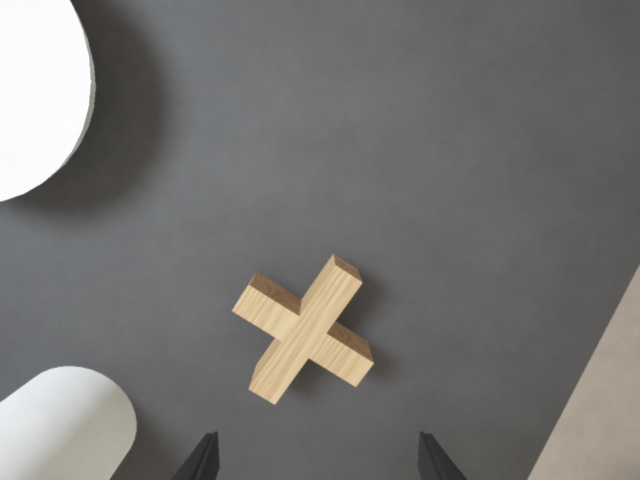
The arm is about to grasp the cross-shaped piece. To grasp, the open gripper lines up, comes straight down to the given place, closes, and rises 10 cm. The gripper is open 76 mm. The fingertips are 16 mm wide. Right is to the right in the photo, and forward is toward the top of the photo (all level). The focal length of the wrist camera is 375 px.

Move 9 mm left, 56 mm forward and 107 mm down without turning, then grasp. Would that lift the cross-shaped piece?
No.

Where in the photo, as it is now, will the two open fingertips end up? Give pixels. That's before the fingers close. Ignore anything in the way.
[244, 247] and [364, 247]

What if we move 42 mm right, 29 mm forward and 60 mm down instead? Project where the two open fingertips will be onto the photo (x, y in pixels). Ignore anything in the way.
[326, 315] and [471, 316]

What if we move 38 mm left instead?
[120, 449] and [319, 449]

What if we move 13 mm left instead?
[185, 449] and [384, 449]
